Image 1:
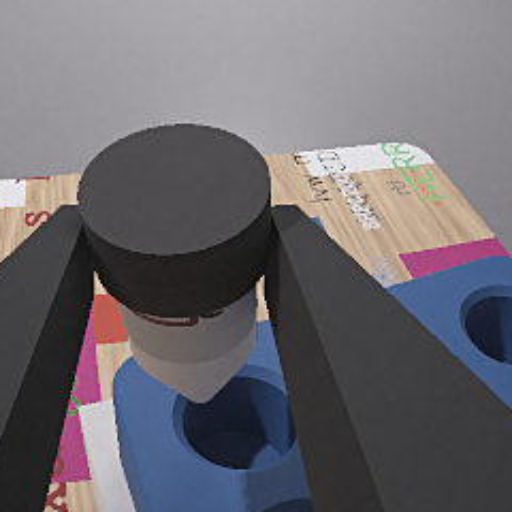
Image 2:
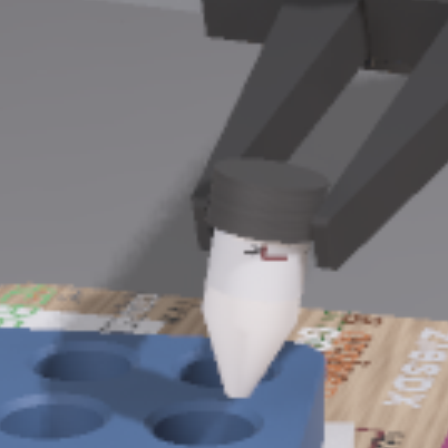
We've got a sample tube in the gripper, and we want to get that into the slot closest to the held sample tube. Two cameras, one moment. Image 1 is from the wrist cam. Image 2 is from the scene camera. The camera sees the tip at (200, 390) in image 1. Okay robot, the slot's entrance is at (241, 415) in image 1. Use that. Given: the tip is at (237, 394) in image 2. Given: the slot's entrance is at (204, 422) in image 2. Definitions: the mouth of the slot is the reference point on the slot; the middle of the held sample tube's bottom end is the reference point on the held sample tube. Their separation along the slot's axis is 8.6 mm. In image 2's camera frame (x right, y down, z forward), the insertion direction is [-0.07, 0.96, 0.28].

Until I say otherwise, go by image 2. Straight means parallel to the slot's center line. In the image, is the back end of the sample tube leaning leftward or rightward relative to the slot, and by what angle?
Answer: Rightward, 8°

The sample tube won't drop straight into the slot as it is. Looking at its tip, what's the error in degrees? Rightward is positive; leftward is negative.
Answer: -8°

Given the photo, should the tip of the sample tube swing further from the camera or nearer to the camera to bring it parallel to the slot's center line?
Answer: further

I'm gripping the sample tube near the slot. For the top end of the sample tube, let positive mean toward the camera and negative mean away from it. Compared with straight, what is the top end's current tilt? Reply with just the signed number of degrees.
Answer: -4

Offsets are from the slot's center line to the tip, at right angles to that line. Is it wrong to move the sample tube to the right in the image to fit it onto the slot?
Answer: Yes

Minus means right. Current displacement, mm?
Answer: -7.6 mm

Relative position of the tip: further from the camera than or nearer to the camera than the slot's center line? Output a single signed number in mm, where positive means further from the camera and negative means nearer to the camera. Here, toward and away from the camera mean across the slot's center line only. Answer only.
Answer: -3.6
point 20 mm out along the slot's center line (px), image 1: (248, 352)
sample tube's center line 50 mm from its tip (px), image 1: (176, 207)
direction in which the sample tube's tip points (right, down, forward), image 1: [0.09, 0.80, 0.60]
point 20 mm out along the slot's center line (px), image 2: (205, 344)
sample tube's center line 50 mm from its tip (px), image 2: (269, 193)
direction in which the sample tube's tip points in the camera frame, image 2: [-0.19, 0.96, 0.19]
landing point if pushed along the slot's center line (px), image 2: (236, 428)
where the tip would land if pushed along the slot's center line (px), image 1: (199, 416)
